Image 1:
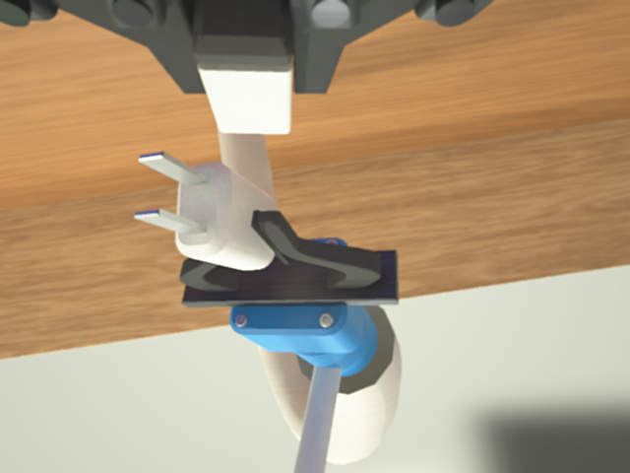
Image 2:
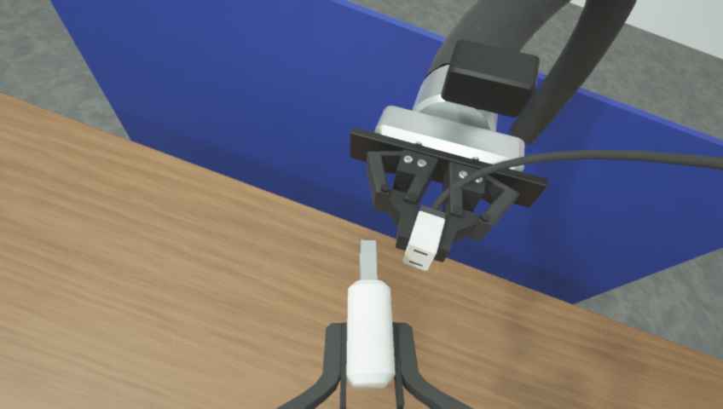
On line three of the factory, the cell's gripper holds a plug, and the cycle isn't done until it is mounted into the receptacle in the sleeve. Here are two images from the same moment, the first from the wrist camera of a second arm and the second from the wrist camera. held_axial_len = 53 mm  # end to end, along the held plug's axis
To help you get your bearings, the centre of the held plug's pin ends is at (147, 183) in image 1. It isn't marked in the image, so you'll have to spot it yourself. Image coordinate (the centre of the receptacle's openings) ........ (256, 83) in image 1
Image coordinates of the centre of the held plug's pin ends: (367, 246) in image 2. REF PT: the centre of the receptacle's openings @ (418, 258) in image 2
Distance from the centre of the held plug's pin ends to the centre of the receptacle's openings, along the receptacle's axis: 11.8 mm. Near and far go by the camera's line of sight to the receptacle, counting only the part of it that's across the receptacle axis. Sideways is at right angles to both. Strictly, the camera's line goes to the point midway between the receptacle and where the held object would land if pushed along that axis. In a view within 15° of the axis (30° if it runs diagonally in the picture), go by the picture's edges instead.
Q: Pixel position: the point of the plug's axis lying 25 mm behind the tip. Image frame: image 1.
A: (210, 212)
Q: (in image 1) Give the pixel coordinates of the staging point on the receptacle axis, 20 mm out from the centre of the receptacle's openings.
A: (262, 130)
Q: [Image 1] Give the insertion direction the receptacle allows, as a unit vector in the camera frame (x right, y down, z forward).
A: [0.04, -0.21, -0.98]
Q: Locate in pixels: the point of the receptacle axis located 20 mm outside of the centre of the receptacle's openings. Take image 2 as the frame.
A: (407, 295)
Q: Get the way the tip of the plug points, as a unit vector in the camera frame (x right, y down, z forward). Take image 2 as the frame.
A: [-0.02, -0.81, 0.59]
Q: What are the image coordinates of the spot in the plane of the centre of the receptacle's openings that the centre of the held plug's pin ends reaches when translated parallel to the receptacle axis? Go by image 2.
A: (376, 225)
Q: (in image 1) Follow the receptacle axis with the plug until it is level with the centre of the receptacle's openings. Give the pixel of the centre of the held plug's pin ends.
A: (126, 162)
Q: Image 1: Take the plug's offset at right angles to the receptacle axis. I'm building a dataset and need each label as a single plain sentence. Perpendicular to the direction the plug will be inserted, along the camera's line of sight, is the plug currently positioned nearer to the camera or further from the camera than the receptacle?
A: It is positioned nearer to the camera.
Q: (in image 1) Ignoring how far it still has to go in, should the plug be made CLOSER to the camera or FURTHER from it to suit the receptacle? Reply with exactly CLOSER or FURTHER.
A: FURTHER
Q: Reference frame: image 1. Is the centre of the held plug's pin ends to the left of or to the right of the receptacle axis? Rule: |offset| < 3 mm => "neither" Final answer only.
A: left
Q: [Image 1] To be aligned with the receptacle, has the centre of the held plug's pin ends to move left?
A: no
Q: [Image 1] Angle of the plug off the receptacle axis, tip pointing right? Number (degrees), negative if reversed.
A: -19
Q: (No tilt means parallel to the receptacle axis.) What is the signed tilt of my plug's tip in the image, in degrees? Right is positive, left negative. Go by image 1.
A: -19°
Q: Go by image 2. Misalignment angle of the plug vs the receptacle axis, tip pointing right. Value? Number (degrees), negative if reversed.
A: -21
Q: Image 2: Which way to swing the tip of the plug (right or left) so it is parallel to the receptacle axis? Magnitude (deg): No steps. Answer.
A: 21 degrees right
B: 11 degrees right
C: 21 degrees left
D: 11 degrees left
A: A
